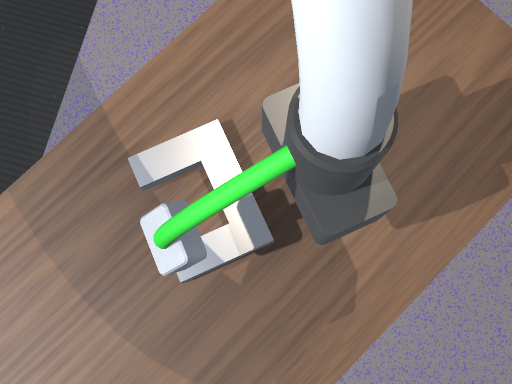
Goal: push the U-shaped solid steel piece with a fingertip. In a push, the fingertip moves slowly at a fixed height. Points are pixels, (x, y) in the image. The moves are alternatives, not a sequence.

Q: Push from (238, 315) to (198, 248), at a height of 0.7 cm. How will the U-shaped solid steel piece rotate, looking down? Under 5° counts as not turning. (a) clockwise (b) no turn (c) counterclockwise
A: a

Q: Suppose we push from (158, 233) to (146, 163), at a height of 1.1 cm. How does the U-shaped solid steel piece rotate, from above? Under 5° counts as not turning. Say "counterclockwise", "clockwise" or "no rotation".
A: clockwise

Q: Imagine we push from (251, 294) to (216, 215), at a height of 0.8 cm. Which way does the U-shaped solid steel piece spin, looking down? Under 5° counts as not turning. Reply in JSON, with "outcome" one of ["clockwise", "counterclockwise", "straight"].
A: {"outcome": "straight"}

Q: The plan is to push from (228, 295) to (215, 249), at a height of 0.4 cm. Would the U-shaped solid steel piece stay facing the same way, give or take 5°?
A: Yes.

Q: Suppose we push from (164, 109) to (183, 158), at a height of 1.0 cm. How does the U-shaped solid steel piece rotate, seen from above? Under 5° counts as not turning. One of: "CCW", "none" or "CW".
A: none

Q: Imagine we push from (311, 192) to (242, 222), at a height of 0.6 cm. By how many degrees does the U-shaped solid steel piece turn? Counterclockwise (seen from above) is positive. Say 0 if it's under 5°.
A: -17

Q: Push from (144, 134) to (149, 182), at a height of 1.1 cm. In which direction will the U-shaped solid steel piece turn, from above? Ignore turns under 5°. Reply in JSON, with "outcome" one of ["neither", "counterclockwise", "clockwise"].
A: {"outcome": "counterclockwise"}

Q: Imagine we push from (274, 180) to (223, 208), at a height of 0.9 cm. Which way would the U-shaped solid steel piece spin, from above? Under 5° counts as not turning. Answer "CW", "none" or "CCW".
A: CW

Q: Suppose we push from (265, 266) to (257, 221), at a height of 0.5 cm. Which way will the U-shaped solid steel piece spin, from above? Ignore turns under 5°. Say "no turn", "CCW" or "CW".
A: CCW

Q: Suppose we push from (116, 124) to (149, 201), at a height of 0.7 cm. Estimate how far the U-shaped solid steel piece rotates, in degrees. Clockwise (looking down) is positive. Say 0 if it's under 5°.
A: -21

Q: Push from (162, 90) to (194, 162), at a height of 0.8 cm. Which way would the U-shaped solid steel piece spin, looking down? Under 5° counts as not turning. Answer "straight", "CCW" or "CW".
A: straight

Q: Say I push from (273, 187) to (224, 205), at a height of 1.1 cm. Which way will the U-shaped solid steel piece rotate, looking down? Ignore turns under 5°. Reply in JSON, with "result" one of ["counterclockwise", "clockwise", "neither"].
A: {"result": "clockwise"}

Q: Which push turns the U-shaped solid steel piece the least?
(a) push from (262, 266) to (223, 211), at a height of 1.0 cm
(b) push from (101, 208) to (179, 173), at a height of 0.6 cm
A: (a)
